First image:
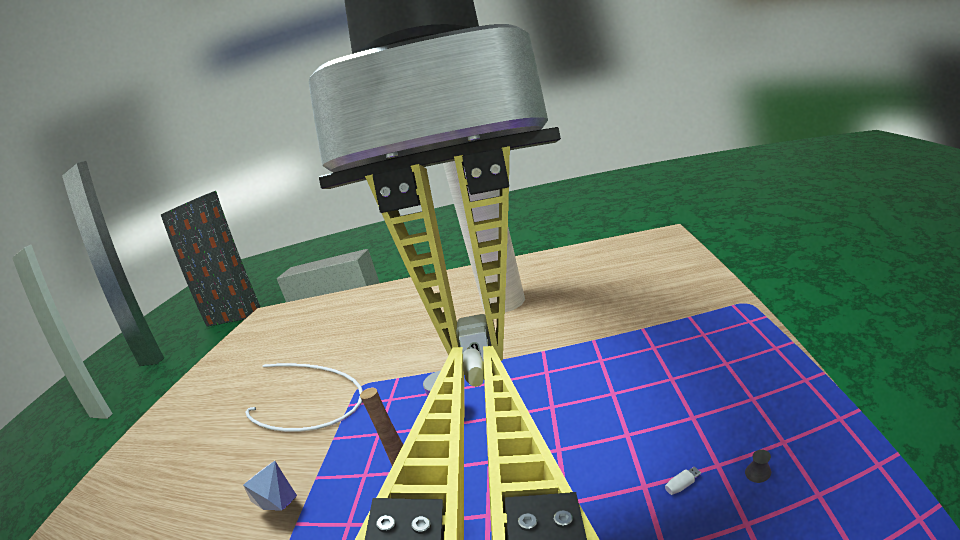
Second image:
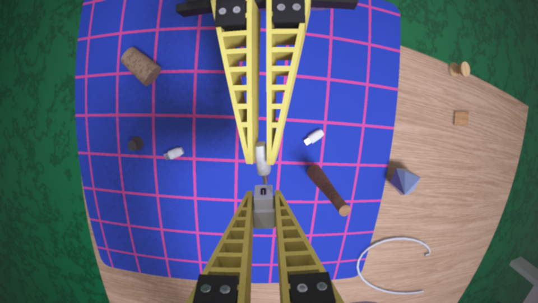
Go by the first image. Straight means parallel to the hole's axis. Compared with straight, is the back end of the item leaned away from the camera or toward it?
Toward the camera

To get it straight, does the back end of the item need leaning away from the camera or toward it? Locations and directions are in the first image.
Away from the camera

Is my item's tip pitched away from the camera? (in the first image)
Yes.

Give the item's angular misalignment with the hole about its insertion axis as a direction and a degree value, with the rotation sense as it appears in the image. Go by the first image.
clockwise 9 deg

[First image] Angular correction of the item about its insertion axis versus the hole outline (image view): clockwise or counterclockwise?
counterclockwise

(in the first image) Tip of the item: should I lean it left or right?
Right.

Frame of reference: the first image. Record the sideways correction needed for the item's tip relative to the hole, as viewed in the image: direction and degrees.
Right, 5°

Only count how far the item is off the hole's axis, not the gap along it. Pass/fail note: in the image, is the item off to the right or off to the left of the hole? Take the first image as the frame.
Off to the left

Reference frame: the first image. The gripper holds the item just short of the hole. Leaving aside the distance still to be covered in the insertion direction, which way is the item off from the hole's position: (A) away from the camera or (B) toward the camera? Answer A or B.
B
